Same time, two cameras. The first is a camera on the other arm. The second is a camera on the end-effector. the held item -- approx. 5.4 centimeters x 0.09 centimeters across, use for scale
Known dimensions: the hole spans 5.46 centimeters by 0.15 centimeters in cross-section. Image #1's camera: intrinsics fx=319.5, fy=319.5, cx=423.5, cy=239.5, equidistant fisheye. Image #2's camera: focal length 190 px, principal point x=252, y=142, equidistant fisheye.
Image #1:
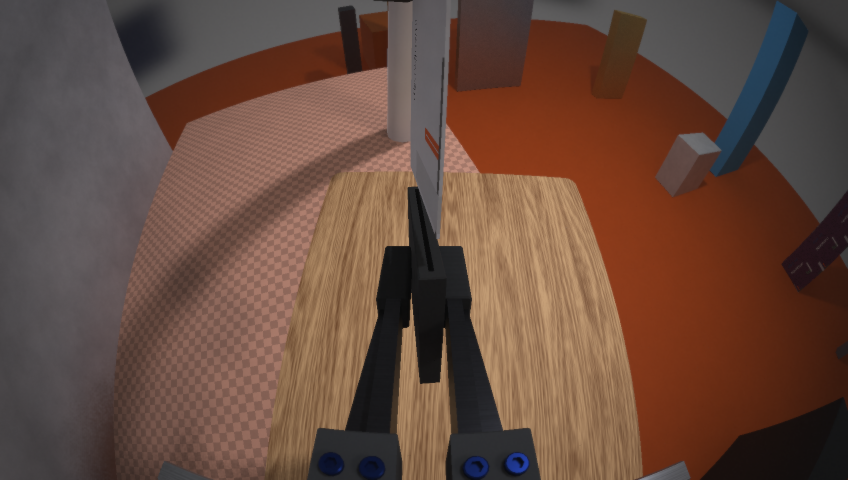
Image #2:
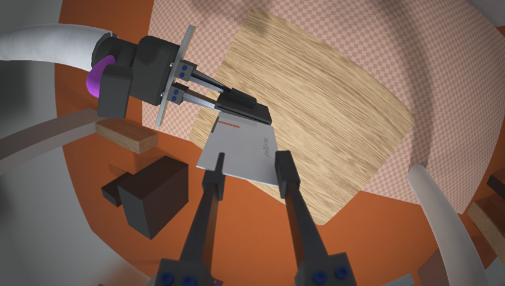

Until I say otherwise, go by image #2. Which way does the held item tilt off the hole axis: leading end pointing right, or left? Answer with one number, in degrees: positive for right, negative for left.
1.9
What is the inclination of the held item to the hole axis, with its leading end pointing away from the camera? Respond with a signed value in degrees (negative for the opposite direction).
-0.5
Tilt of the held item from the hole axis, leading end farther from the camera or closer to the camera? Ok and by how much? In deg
0.5° closer
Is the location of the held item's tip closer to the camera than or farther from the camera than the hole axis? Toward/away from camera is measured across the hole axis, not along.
Farther
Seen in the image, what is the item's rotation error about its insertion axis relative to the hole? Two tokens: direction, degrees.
anticlockwise 4.1
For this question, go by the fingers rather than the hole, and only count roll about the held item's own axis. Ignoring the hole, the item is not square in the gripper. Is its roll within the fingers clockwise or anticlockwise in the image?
Clockwise
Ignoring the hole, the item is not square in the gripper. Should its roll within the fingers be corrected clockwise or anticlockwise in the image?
Anticlockwise
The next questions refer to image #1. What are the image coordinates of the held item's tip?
x=421, y=194
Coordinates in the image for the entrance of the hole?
x=422, y=220
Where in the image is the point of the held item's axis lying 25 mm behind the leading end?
x=423, y=119
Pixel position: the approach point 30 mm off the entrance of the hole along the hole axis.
x=422, y=131
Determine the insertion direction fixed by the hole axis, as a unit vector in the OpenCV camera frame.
[0.00, 0.85, 0.53]
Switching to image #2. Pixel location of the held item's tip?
x=246, y=119
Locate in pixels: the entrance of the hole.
x=243, y=115
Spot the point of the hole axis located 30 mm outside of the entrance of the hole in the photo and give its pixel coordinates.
x=243, y=127
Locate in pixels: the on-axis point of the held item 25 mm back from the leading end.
x=245, y=130
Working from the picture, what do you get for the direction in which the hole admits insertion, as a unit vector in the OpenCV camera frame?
[-0.03, -0.49, 0.87]
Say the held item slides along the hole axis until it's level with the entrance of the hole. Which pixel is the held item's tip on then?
x=246, y=116
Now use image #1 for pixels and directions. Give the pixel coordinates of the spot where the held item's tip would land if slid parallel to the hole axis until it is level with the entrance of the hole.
x=421, y=216
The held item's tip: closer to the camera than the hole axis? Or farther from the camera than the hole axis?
Farther
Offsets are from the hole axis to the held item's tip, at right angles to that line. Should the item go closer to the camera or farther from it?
Closer
